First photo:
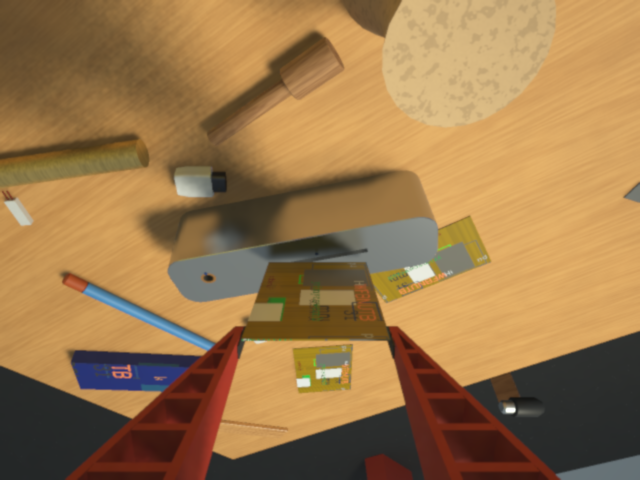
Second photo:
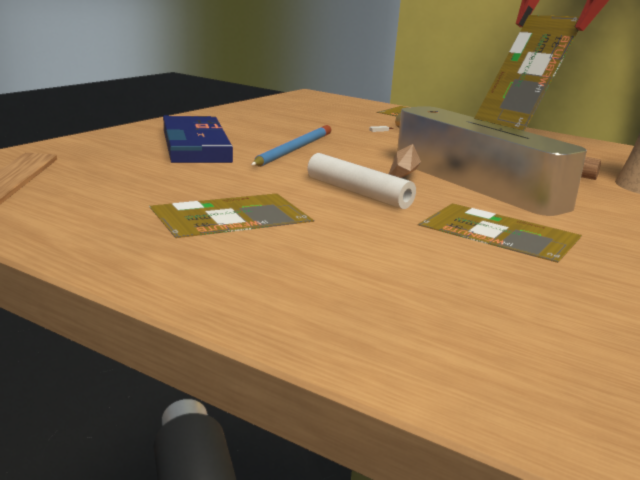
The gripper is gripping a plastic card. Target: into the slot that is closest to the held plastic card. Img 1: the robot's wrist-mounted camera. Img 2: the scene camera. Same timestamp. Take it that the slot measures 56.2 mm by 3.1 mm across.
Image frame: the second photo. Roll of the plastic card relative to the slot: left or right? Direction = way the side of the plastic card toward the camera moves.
left
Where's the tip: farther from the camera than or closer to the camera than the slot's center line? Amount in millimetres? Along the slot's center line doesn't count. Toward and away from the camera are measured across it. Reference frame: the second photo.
farther, 1.0 mm
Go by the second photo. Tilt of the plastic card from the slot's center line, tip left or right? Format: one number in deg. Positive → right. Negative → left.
-19
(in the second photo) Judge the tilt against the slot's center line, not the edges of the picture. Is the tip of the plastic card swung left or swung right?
It's swung left.
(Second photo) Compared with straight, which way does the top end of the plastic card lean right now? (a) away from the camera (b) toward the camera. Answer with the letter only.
a
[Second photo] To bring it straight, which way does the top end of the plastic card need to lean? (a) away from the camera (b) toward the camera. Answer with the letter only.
b
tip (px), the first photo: (317, 262)
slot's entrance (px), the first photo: (318, 258)
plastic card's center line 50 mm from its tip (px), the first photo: (316, 299)
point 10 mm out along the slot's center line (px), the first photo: (319, 272)
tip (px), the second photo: (498, 124)
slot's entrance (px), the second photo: (496, 129)
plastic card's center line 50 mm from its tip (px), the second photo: (531, 61)
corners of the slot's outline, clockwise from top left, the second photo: (466, 121), (468, 121), (530, 138), (527, 138)
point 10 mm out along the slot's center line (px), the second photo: (499, 115)
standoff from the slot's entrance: 3.6 mm
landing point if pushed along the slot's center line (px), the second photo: (497, 129)
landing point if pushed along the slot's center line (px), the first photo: (317, 257)
